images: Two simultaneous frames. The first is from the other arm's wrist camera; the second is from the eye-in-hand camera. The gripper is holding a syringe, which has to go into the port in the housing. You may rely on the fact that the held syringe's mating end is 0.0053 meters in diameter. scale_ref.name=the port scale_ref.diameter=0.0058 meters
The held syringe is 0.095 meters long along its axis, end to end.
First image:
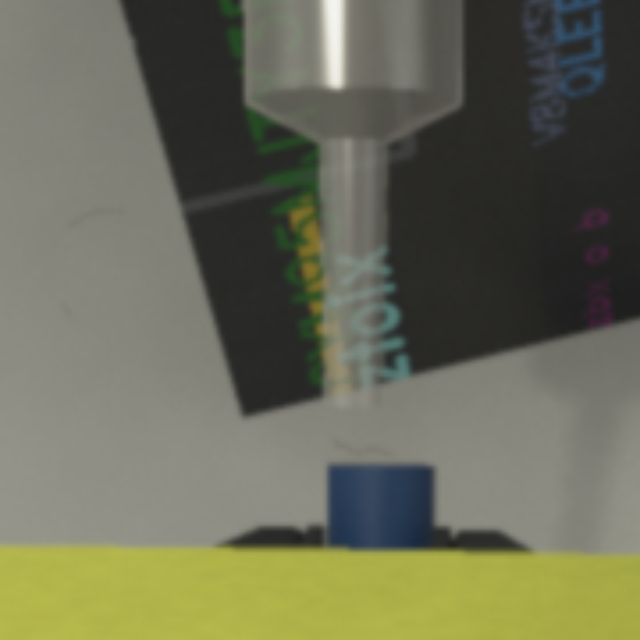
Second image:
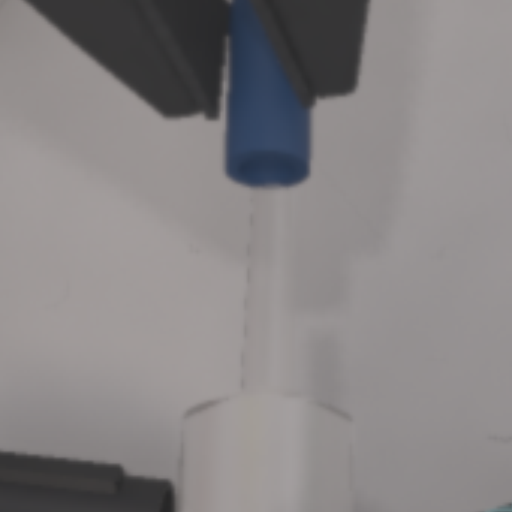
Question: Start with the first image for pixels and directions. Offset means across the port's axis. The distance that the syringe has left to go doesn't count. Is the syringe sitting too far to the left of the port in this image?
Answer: Yes
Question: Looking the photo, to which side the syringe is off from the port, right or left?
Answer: Left
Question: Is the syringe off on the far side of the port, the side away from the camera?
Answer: No
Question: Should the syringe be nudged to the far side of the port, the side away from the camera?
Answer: Yes
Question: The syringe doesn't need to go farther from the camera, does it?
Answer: Yes, it does.
